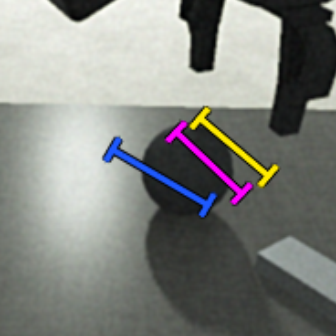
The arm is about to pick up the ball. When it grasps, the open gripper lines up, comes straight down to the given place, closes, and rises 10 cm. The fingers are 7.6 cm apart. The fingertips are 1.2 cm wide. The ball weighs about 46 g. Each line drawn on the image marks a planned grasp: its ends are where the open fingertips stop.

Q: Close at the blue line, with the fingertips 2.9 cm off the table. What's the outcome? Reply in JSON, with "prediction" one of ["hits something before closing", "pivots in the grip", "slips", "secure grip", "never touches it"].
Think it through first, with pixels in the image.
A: Open fingertips: (112, 149) and (207, 204)
Way in: clear.
The fingers overlap it by 1.7 cm from their tips.
They meet a corner or a slope.
That's too steep for friction to hold.
Answer: {"prediction": "slips"}
